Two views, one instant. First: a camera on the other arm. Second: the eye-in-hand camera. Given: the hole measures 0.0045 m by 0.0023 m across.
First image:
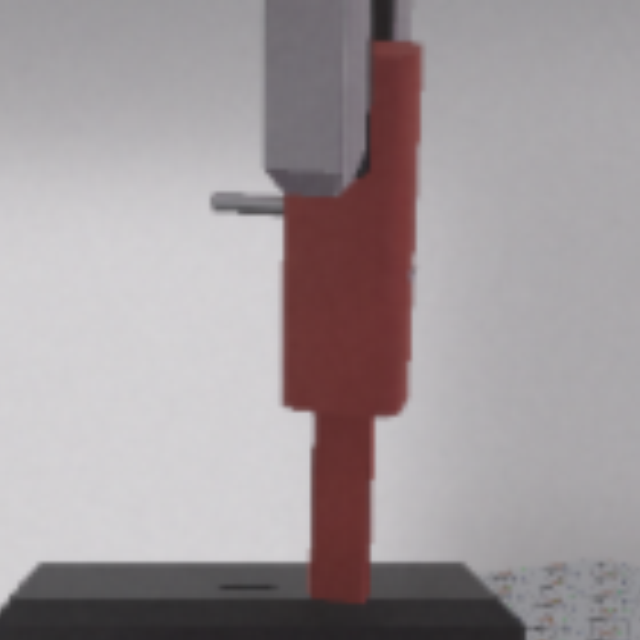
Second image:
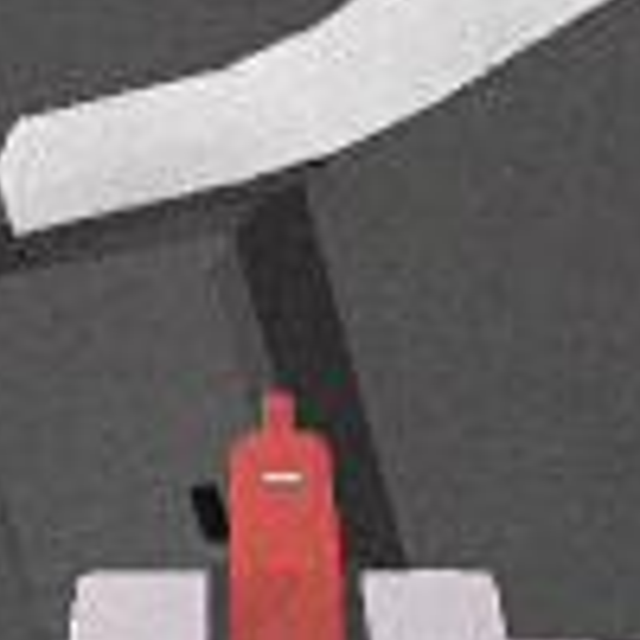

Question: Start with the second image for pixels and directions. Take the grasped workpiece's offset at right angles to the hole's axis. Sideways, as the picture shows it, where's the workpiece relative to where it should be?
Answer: Too far right
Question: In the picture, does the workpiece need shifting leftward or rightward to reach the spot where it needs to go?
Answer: It needs shifting leftward.
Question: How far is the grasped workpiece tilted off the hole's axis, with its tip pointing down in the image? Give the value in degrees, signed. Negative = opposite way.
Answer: 5
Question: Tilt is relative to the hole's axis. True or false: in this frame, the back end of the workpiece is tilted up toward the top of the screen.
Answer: True
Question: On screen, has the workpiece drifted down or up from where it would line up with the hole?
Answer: Up
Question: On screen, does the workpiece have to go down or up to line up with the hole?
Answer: Down
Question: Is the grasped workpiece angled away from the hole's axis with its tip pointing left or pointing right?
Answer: Left
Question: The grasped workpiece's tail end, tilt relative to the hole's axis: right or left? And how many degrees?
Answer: Right, 17°
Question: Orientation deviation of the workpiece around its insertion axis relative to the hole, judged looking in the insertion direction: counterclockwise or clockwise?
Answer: clockwise
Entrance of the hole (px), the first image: (246, 588)
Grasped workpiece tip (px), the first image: (339, 595)
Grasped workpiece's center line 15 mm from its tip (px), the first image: (344, 394)
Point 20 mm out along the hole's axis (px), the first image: (246, 318)
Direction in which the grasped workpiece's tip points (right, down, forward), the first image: [0.00, 0.93, 0.36]
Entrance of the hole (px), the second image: (210, 514)
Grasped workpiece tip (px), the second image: (277, 420)
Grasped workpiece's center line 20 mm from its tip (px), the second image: (281, 522)
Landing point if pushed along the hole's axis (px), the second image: (279, 417)
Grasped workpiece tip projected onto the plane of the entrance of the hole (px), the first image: (339, 602)
